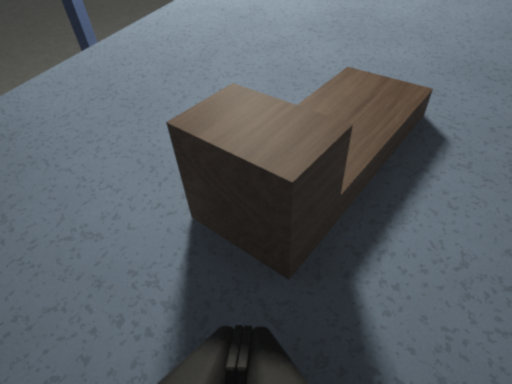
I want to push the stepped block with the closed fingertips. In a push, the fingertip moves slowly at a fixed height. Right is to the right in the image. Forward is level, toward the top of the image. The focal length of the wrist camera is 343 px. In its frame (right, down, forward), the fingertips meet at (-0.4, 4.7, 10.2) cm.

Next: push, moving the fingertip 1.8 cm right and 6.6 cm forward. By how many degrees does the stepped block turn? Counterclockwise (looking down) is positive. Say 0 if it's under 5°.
0
